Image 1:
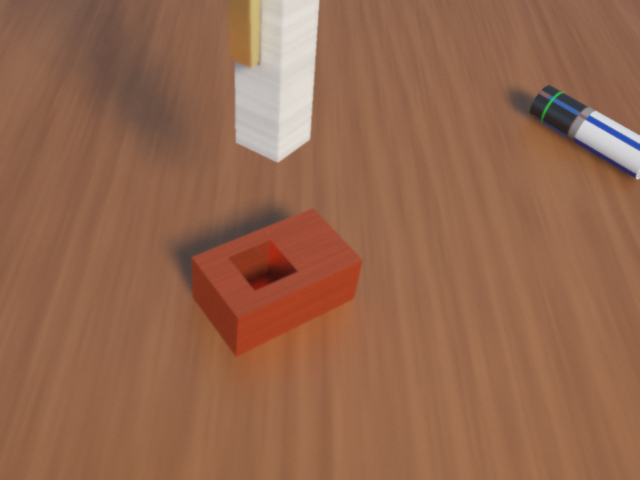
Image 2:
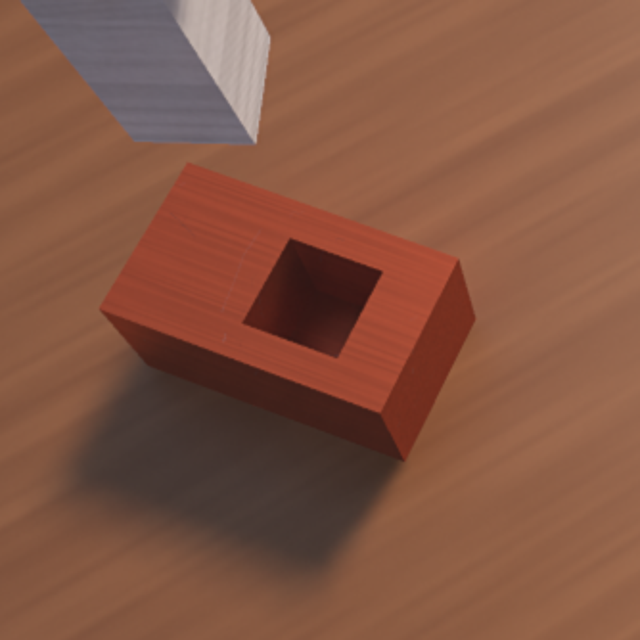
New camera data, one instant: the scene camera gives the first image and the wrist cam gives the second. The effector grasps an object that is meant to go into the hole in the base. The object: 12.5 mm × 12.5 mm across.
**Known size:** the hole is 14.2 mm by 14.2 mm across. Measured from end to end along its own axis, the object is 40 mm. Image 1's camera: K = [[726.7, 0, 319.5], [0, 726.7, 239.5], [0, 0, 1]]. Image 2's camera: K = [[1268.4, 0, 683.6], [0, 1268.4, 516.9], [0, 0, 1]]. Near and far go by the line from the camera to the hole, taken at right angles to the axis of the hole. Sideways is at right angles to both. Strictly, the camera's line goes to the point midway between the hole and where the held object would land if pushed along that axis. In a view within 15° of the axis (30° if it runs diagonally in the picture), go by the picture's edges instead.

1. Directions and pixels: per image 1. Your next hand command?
Swing the object's rear end 3° to the right and 4° toward the viewer, pivoting on its tip. Twist it 19° clockwise, as seen from its rear end. Then slide it straight in.
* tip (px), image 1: (273, 140)
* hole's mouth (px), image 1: (262, 264)
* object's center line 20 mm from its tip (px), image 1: (275, 64)
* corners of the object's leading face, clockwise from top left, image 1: (235, 142), (268, 120), (309, 139), (277, 162)
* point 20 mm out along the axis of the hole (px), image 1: (267, 212)
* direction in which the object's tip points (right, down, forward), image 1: [-0.07, 0.75, 0.66]
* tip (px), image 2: (203, 89)
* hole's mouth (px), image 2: (313, 297)
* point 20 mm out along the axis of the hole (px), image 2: (270, 215)
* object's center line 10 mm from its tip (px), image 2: (162, 28)
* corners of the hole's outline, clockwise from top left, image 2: (289, 237), (383, 271), (337, 358), (241, 323)
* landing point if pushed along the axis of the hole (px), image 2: (312, 297)
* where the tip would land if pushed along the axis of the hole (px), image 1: (262, 264)
